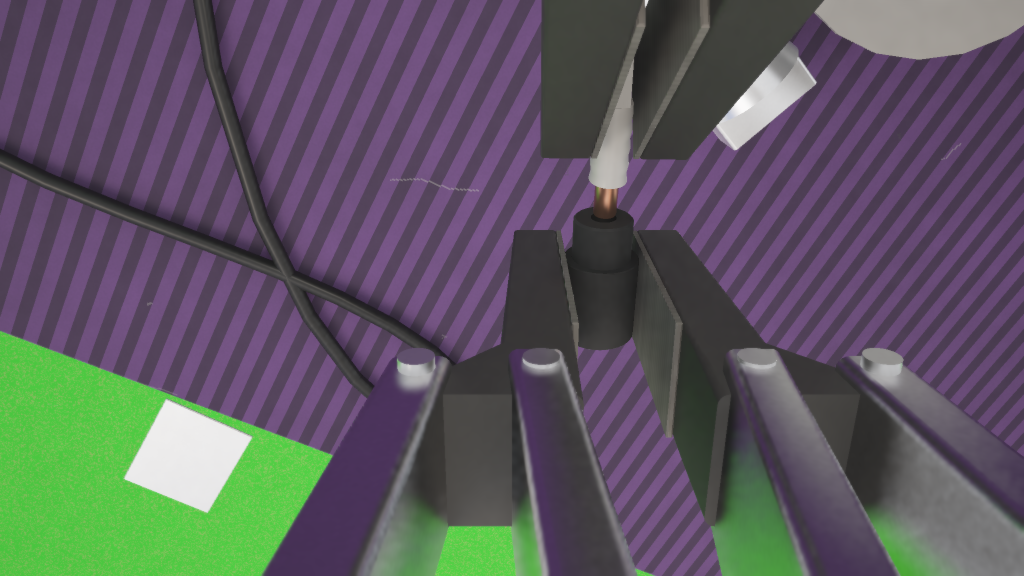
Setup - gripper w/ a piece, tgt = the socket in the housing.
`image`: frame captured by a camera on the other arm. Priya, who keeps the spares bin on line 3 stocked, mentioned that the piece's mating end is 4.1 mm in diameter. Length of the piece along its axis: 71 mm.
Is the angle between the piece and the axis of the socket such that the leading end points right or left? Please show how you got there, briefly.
Leading end at (604, 213)
10 mm back along its center line: (609, 162)
If it were straight, that would be at (607, 159)
The difference has a component of 1.6 px right
At about 5.87 px/mm, that's 1.6 / 5.87 = 0.3 mm
Its rear end leans asin(0.3 / 10) = 2° that way, so its leading end points left
Final answer: Left
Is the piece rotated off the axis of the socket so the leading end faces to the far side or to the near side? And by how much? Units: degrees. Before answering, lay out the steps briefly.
Leading end at (604, 213)
10 mm back along its center line: (609, 162)
If it were straight, that would be at (607, 159)
The difference has a component of 2.0 px to the near side
At about 1.95 px/mm, that's 2.0 / 1.95 = 1.0 mm
Its rear end leans asin(1.0 / 10) = 6° that way, so its leading end points to the far side
Final answer: Far side, 6 degrees
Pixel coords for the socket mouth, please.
(603, 217)
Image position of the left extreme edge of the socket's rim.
(590, 216)
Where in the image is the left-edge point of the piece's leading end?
(592, 212)
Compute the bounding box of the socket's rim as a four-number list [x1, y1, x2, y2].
[590, 212, 616, 222]
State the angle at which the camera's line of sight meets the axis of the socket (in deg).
67 degrees
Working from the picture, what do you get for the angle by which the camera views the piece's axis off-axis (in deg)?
61 degrees
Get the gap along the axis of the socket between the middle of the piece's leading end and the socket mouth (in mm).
0.9 mm
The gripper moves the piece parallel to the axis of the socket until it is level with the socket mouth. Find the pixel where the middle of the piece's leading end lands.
(604, 217)
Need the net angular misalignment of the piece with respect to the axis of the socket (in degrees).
6 degrees
